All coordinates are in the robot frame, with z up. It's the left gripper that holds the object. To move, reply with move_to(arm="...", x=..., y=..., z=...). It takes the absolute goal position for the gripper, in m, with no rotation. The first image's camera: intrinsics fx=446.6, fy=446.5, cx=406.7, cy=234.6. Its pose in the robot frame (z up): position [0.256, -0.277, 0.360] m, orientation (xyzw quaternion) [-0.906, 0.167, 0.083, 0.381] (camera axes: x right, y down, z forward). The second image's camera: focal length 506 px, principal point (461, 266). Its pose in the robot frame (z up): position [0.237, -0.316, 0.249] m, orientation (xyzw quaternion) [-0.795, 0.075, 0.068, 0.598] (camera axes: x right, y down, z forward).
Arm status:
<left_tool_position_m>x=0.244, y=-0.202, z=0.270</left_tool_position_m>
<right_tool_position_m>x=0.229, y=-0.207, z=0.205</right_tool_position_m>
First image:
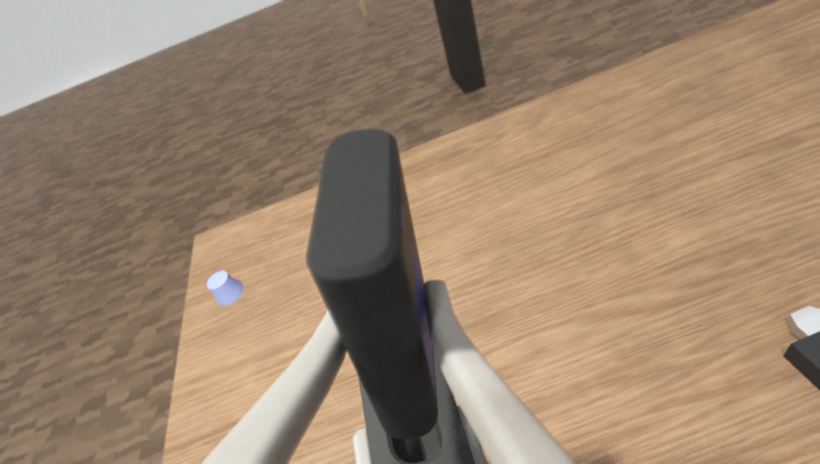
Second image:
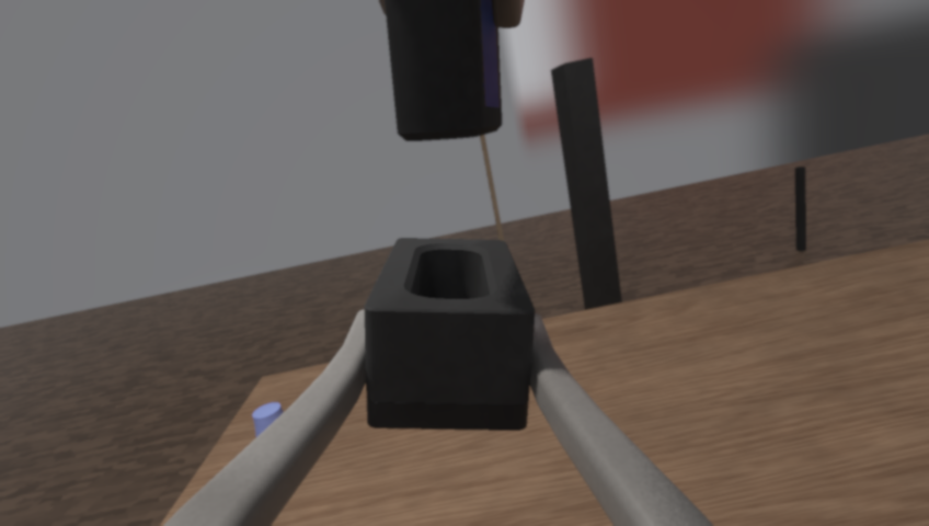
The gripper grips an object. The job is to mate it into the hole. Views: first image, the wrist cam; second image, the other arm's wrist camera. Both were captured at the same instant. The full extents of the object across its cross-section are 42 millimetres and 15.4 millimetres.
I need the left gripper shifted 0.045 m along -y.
move_to(arm="left", x=0.244, y=-0.247, z=0.270)

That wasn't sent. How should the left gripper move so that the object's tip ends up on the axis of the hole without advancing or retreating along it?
move_to(arm="left", x=0.243, y=-0.196, z=0.270)
